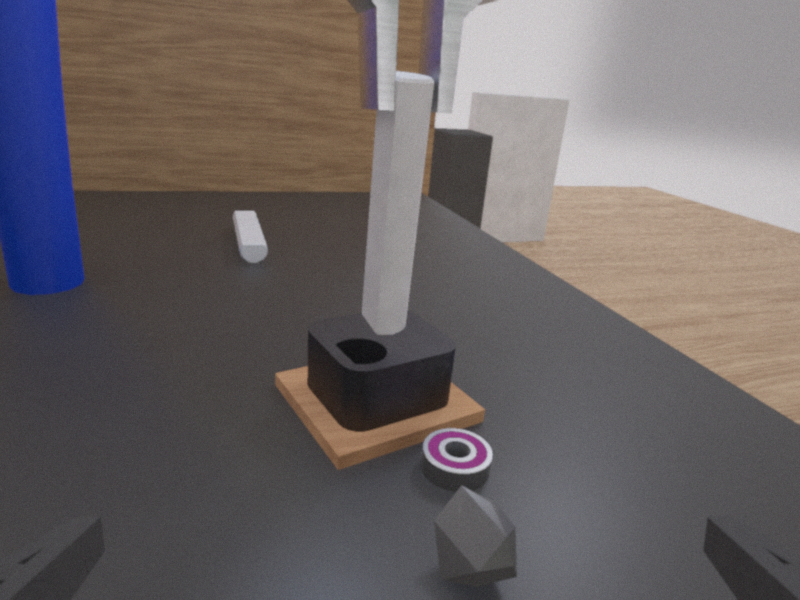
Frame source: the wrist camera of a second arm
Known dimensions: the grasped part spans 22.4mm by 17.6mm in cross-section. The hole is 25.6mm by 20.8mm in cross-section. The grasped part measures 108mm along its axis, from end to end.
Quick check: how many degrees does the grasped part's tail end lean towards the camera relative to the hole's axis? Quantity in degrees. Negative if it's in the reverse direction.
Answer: 5
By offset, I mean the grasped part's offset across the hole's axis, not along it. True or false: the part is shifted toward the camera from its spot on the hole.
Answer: False
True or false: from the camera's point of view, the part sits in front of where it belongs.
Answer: False
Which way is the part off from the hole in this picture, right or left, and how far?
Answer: Right, 9.1 mm
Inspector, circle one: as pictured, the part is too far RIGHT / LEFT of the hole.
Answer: Right
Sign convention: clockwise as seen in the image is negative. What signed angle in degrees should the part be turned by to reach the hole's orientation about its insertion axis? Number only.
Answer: 8
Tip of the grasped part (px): [381, 323]
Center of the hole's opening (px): [359, 350]
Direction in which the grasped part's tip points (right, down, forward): [-0.10, 0.88, 0.47]
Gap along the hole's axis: 12.6 mm
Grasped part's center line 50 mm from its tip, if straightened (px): [388, 218]
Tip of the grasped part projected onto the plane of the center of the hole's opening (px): [379, 347]
